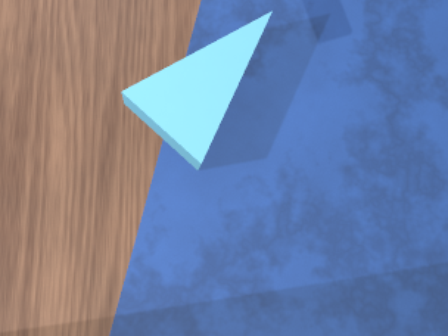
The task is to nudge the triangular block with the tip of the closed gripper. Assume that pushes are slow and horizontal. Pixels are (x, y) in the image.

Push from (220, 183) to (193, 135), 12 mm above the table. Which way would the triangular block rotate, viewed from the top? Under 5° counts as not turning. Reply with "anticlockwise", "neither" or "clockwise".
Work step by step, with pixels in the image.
In the image, it goes mostly up.
The center of mass is at (197, 93).
The push's line passes left of the center of mass.
Pushing up, left of the center of mass, turns it clockwise.
Answer: clockwise
